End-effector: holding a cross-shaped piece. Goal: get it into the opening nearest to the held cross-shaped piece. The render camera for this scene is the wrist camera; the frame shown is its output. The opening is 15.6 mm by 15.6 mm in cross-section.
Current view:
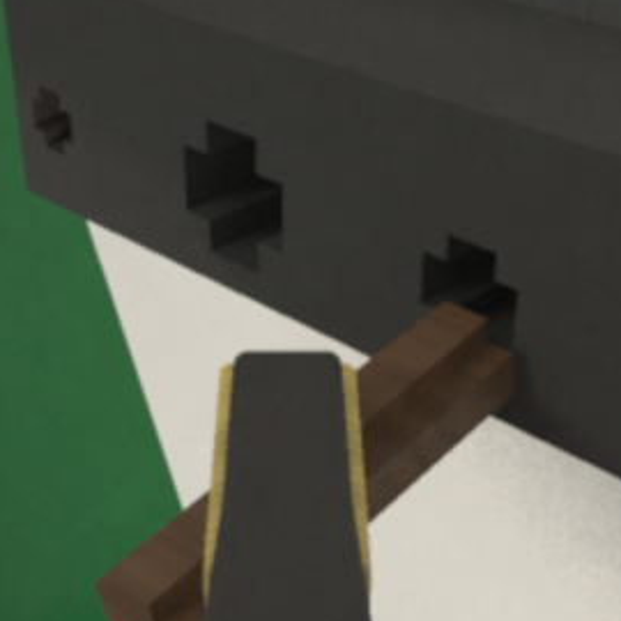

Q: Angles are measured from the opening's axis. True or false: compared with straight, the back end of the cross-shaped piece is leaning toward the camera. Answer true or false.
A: false
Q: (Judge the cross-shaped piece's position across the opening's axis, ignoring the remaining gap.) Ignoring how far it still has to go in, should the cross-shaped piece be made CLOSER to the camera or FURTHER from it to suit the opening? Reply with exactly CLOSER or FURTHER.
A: CLOSER
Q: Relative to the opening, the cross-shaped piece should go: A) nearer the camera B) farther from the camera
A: A
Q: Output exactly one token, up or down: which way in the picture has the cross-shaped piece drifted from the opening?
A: down
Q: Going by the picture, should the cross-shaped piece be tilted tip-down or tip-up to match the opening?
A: tip-down
